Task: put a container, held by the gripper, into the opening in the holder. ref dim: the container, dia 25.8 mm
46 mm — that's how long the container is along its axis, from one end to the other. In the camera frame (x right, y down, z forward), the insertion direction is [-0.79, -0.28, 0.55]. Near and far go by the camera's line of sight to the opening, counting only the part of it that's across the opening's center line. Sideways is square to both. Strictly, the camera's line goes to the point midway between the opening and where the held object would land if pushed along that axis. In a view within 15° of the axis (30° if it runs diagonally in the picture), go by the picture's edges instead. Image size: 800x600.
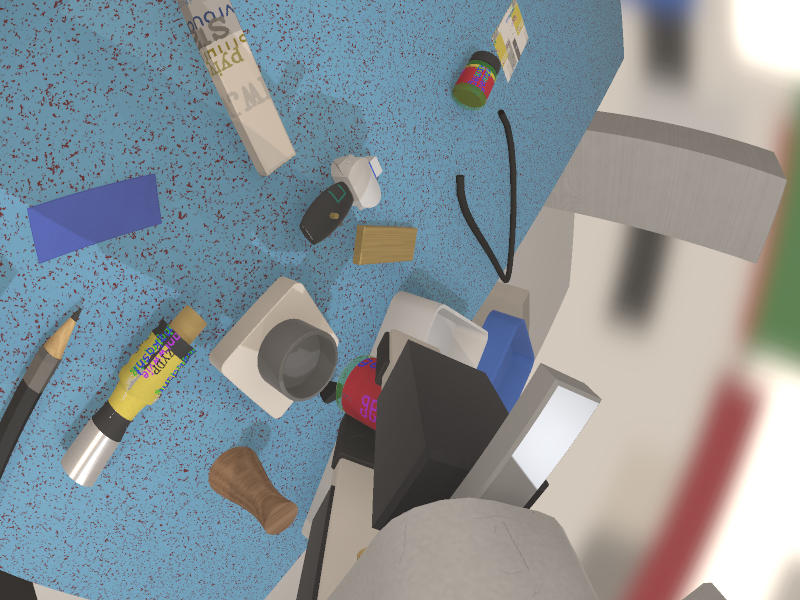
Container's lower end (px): (354, 382)
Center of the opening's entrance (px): (310, 367)
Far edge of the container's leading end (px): (367, 389)
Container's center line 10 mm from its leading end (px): (373, 391)
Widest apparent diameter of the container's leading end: 52 px
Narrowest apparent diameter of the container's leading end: 30 px
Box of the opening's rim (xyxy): [283, 334, 335, 398]
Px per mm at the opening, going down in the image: 2.2
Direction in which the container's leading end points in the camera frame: [-0.79, -0.26, 0.56]
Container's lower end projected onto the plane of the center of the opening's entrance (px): (313, 359)
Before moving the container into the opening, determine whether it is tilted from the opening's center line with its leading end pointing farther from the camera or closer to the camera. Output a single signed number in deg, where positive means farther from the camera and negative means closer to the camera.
1
